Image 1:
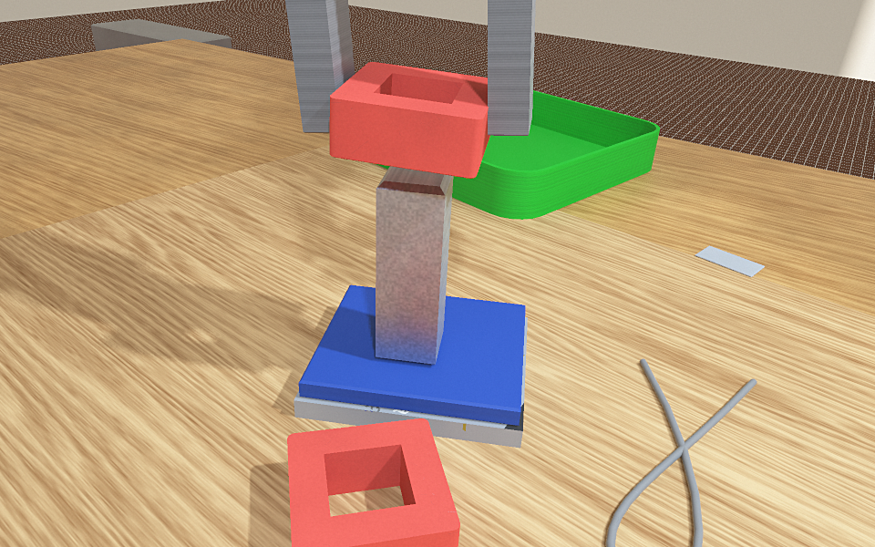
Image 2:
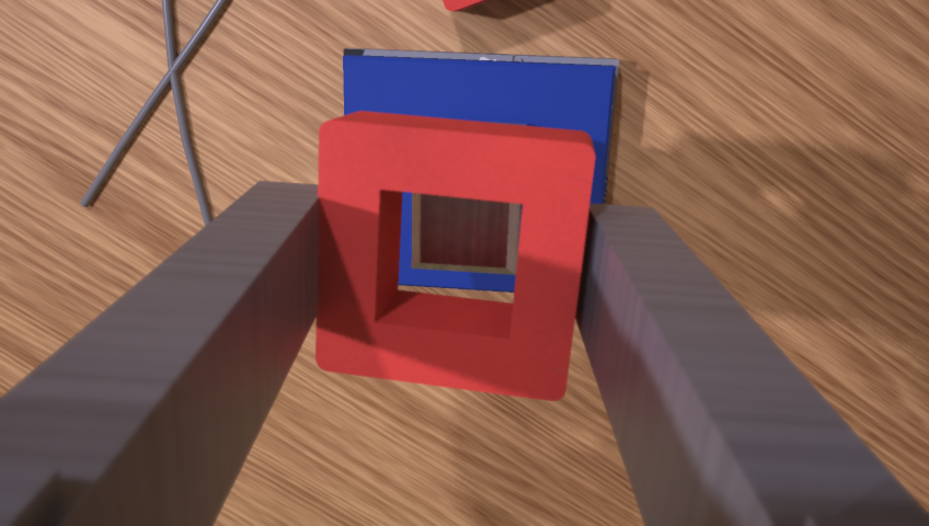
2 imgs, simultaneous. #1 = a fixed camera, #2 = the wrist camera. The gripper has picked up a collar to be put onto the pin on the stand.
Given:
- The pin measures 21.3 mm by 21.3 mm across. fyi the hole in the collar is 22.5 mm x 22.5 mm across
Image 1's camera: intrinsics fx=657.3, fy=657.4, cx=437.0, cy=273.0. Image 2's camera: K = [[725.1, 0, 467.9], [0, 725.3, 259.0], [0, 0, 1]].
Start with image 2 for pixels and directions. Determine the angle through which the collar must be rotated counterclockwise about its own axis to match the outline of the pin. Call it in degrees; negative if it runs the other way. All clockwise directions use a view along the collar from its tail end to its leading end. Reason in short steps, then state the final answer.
Across its leading end, its midline runs from [347, 226] to [578, 251]
Matched to the pin, that would run from [347, 230] to [579, 247]
So it's rolled about 2° clockwise
Final answer: 2
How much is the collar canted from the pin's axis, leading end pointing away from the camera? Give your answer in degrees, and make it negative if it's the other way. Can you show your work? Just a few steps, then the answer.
Leading end at [461, 238]
10 mm back along its center line: [452, 253]
If it were straight, that would be at [455, 255]
The difference has a component of 1.3 px toward the camera
At about 5.59 px/mm, that's 1.3 / 5.59 = 0.2 mm
Its tail end leans asin(0.2 / 10) = 1° that way, so its leading end points away from the camera
Final answer: 1
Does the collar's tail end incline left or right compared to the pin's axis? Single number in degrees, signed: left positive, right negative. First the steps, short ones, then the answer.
Leading end at [461, 238]
10 mm back along its center line: [452, 253]
If it were straight, that would be at [455, 255]
The difference has a component of 3.3 px left
At about 5.93 px/mm, that's 3.3 / 5.93 = 0.6 mm
Its tail end leans asin(0.6 / 10) = 3° that way, so its leading end points right
Final answer: 3
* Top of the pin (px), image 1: [416, 173]
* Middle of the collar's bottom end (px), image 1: [416, 142]
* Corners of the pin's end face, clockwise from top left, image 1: [395, 162], [447, 167], [439, 186], [384, 180]
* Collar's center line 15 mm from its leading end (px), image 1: [419, 94]
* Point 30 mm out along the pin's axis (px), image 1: [420, 76]
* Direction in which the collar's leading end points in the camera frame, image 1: [-0.09, 0.85, 0.52]
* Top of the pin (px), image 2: [464, 223]
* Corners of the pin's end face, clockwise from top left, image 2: [420, 178], [510, 182], [506, 268], [419, 262]
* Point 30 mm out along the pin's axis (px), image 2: [445, 276]
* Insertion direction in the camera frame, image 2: [0.09, -0.32, 0.94]
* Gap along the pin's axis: 10.1 mm
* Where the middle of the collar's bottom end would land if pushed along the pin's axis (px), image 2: [466, 223]
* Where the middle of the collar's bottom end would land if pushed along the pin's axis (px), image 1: [415, 173]
